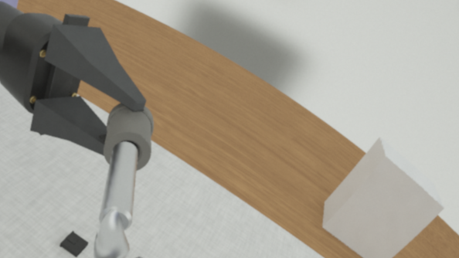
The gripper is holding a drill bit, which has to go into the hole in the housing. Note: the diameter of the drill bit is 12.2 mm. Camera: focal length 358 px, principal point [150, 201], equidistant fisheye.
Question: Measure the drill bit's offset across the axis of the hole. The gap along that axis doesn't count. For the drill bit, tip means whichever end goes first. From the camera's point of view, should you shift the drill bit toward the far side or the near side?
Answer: The far side

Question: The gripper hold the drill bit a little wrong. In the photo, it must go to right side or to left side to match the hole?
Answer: Right side

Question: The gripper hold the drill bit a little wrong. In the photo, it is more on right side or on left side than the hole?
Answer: Left side
